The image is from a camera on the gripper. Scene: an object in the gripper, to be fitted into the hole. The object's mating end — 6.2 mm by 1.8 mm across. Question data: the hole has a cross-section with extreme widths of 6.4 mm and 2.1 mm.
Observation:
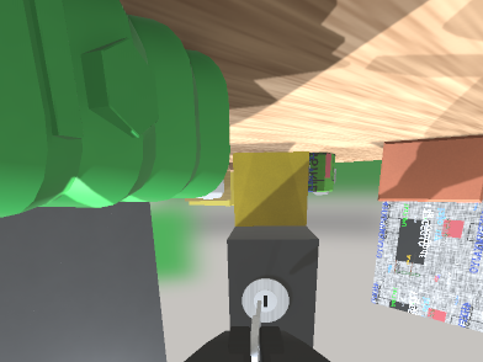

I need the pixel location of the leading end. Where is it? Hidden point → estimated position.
(259, 303)

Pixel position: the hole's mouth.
(265, 301)

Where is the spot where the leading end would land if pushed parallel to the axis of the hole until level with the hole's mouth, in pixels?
(259, 298)

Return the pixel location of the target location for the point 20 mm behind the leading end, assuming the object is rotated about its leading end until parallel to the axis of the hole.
(259, 319)

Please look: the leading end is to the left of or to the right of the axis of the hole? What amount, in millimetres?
2.9 mm left

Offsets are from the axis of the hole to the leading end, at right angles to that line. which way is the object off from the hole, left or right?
left

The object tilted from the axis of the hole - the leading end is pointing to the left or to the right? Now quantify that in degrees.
2.3° right

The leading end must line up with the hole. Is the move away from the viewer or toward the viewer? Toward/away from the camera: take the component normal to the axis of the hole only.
away

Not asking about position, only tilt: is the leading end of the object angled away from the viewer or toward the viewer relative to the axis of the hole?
toward

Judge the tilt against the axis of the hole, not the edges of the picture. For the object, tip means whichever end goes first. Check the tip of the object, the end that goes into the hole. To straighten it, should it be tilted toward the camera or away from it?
Away from it

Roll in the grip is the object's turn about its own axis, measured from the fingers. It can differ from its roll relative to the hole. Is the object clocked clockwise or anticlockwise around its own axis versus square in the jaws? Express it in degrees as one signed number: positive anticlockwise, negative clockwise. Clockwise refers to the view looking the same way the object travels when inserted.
0.4
